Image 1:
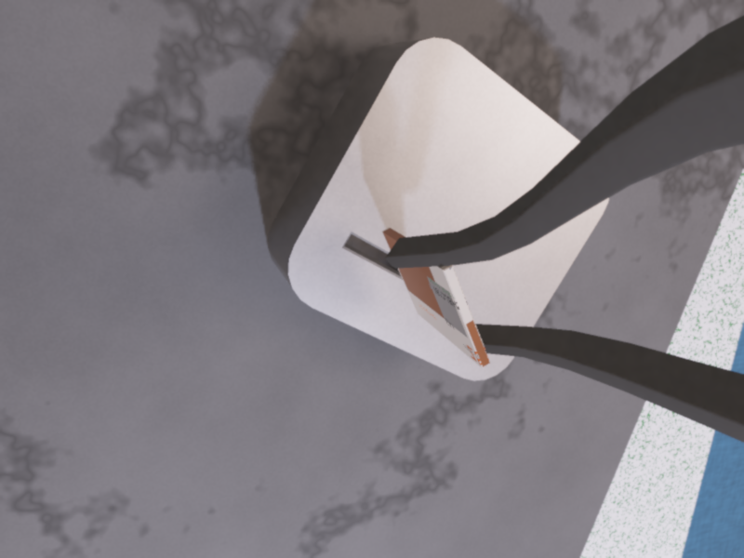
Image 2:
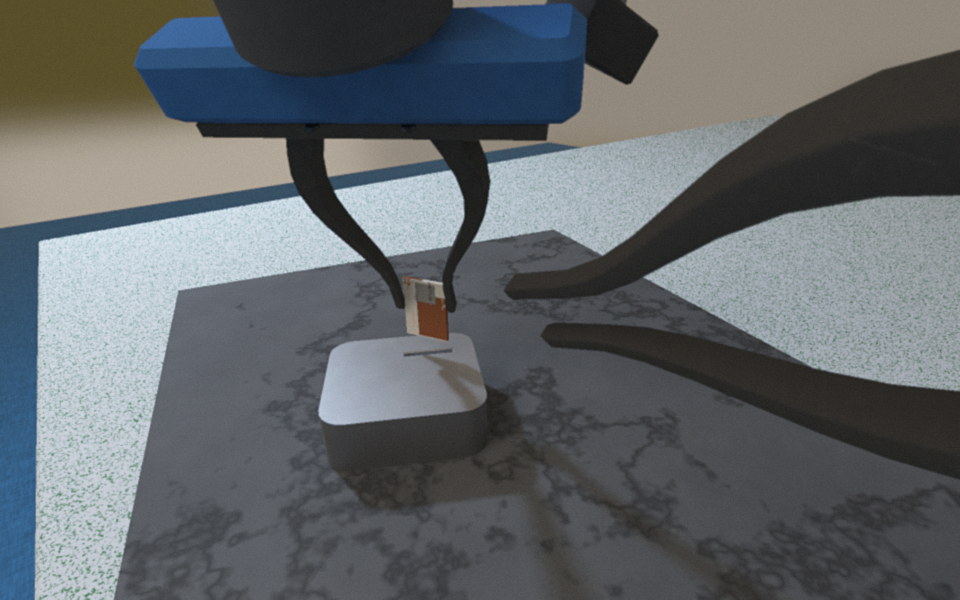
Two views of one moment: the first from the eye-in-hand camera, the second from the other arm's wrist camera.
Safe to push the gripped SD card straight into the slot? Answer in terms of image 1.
Not yet. Twist the gripped SD card 34° counterclockwise, as seen from its back end. Then guide it straight in.

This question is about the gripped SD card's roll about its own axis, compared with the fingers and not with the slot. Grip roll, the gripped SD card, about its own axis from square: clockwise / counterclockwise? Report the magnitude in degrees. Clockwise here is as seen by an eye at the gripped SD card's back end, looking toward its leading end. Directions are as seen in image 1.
clockwise, 14°
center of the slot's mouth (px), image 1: (388, 262)
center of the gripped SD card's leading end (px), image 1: (403, 271)
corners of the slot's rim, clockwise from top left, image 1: (351, 234), (429, 277), (422, 288), (344, 246)
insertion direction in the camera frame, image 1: [-0.34, -0.30, 0.89]
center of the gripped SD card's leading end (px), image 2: (427, 336)
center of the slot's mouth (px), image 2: (428, 352)
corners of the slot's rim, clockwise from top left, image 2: (404, 352), (452, 348), (452, 351), (404, 356)
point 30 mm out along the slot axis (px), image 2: (425, 301)
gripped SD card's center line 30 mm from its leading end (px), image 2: (424, 284)
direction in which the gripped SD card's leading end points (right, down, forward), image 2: [0.02, 0.90, 0.43]
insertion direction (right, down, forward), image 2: [0.02, 0.90, 0.43]
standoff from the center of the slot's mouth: 0.0096 m
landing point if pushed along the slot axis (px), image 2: (429, 352)
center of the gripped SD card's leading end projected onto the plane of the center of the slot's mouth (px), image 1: (388, 260)

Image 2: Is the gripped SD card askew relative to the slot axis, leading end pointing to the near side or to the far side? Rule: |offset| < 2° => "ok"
ok
